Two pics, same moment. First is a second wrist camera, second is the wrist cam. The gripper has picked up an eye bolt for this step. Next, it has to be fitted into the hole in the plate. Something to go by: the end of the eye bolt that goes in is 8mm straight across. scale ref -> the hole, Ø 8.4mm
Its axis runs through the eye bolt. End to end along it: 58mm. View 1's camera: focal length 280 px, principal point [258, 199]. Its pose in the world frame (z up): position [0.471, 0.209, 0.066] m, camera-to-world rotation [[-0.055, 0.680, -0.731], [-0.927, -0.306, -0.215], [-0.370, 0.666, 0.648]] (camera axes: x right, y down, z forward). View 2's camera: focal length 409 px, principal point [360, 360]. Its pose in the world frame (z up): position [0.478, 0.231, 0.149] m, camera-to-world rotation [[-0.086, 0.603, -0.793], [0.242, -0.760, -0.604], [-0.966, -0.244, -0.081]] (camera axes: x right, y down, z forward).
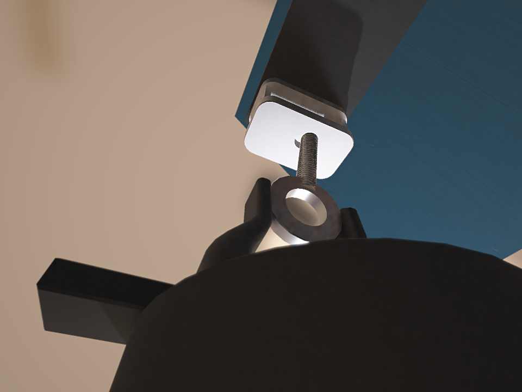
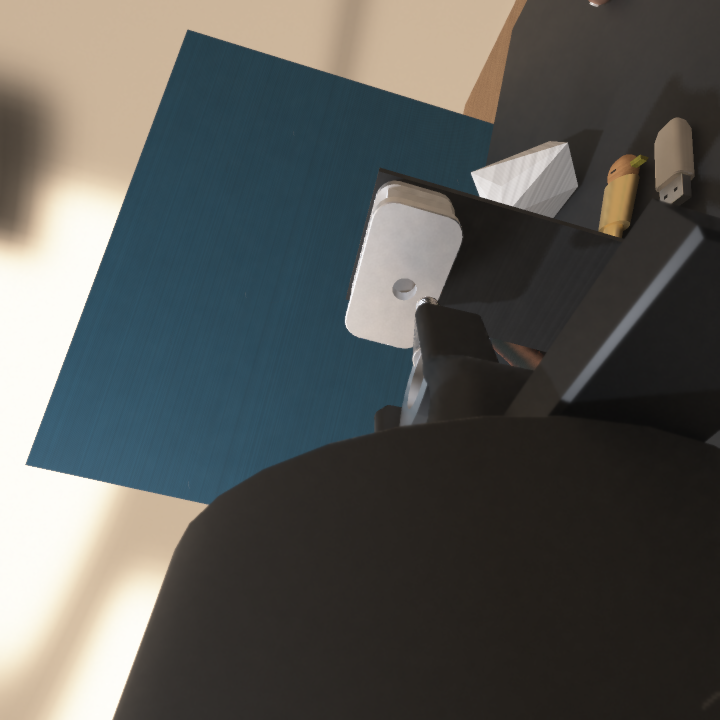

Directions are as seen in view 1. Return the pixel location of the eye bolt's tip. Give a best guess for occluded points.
[309, 139]
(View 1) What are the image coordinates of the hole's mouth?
[302, 141]
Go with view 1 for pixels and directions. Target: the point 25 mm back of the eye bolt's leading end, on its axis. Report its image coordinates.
[306, 175]
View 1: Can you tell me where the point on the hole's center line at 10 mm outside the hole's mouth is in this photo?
[303, 152]
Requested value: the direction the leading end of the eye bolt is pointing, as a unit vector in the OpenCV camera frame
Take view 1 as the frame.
[0.18, -0.70, 0.69]
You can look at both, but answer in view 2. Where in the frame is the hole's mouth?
[404, 289]
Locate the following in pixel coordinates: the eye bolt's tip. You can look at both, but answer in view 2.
[427, 307]
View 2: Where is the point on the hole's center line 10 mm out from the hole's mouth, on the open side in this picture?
[404, 302]
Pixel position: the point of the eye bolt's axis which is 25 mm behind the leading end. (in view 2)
[427, 342]
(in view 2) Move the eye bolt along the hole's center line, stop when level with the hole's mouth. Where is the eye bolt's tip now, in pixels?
[425, 292]
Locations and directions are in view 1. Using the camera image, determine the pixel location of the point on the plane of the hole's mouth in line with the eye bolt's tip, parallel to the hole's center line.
[308, 128]
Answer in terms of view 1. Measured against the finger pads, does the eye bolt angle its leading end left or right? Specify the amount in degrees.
6° right
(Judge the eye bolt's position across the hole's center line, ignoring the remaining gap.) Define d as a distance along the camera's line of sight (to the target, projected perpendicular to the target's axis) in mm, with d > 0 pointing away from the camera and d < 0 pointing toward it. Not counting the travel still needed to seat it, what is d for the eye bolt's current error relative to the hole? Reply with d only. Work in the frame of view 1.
-6.9
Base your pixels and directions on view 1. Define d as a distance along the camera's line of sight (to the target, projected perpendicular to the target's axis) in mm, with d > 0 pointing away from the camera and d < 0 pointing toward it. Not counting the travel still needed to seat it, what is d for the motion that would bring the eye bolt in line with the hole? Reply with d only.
6.9
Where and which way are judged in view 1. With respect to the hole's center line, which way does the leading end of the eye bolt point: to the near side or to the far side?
Near side
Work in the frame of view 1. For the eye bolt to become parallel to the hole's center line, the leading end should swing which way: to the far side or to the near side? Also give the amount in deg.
2° to the far side
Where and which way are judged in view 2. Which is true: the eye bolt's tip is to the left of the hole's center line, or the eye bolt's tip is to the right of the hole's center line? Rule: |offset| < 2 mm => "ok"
Right
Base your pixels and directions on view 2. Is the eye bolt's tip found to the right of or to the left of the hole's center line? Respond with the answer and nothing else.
Right
